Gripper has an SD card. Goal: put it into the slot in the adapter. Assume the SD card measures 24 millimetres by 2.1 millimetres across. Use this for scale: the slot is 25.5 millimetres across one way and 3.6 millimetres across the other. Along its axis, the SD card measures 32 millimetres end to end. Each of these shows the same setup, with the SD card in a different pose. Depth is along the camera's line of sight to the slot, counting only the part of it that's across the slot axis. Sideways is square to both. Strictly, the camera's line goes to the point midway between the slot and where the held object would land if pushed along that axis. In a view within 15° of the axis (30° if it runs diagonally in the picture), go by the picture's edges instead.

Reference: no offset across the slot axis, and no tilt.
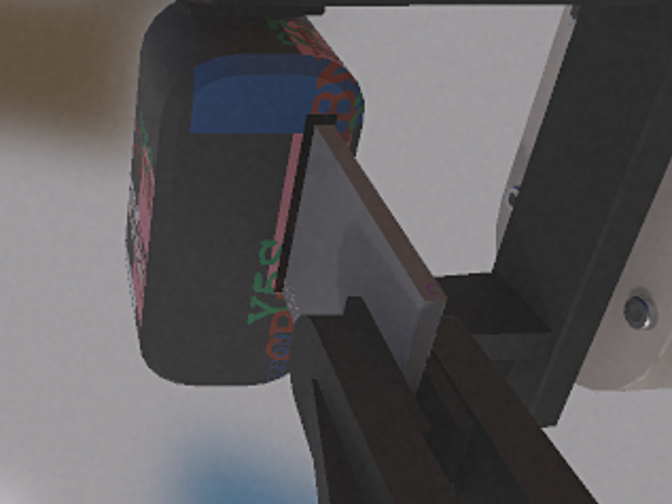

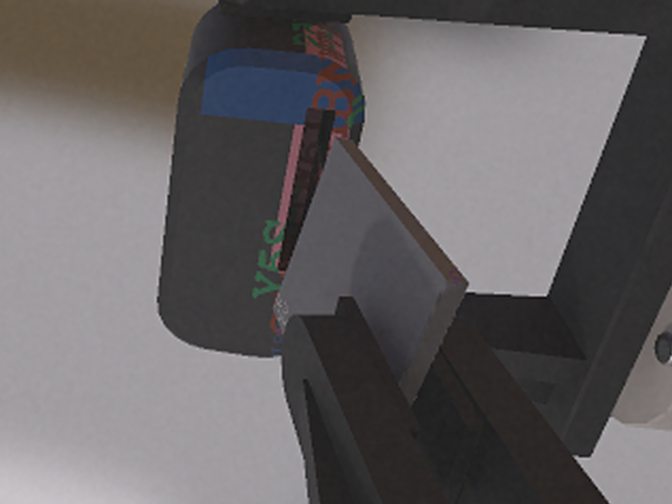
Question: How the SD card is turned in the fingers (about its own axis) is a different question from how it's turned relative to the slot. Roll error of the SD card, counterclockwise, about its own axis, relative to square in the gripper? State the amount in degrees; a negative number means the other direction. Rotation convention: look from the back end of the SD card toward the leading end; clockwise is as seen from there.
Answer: -10
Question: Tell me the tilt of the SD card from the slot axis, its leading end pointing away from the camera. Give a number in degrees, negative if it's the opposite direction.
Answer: 3
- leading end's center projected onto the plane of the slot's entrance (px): (307, 180)

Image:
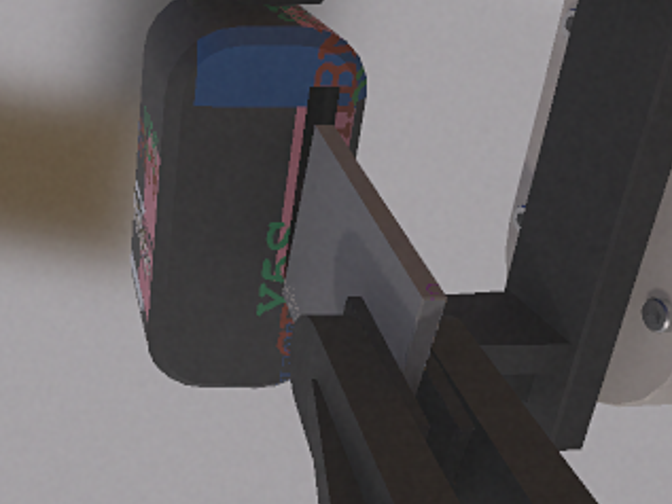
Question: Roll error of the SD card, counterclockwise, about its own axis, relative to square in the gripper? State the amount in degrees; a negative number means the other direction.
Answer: 0
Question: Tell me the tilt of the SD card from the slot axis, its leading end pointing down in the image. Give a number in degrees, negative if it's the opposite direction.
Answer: -7
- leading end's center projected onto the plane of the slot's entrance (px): (302, 207)

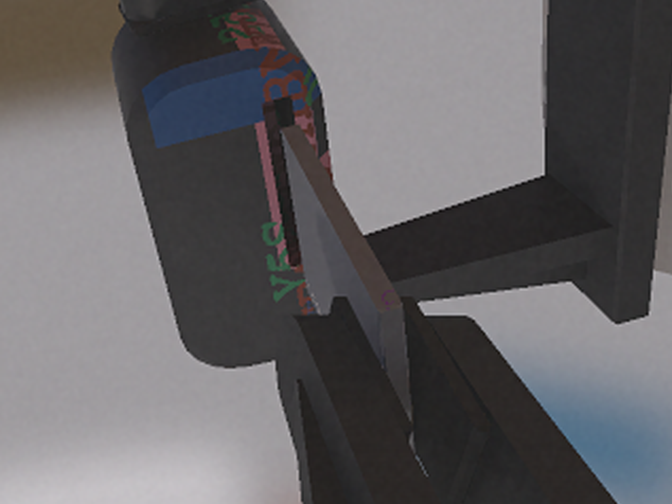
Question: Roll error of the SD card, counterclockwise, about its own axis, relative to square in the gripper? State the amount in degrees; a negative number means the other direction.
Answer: 17
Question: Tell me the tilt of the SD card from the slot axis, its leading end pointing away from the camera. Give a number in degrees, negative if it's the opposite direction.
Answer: 0
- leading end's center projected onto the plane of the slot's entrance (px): (291, 186)

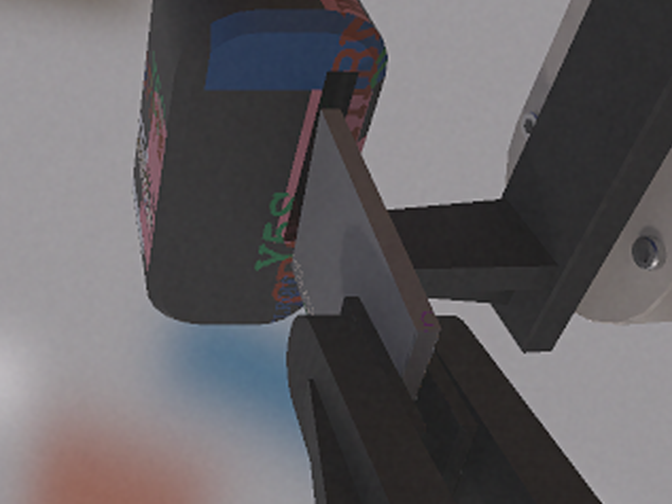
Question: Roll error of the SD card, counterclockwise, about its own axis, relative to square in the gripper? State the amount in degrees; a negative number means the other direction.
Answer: 4
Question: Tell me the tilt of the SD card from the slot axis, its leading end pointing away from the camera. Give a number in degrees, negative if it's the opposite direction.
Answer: 0
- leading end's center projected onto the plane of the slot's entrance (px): (308, 177)

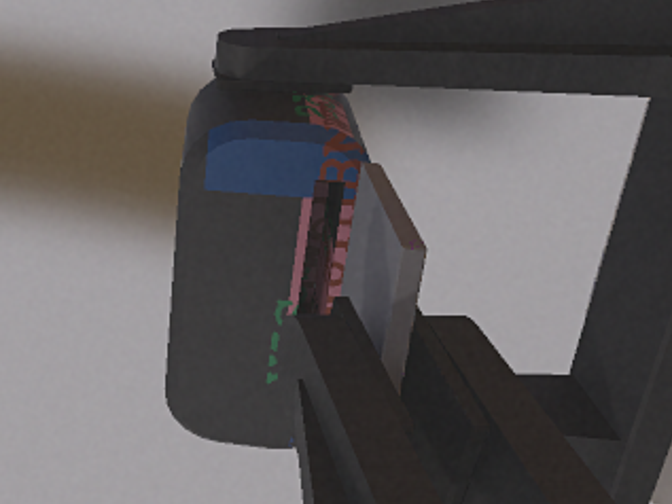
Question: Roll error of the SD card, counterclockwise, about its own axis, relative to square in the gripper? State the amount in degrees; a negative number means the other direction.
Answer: -3
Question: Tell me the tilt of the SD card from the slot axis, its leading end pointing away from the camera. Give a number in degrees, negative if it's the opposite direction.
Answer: 9
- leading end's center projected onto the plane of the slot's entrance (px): (352, 247)

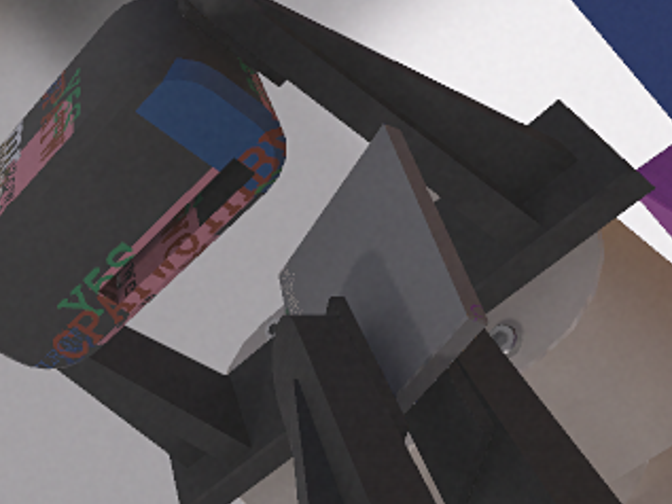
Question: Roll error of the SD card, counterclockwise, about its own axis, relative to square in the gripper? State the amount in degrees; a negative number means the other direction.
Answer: -19
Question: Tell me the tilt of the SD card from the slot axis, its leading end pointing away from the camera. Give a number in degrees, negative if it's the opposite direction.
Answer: 0
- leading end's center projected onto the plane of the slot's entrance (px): (332, 200)
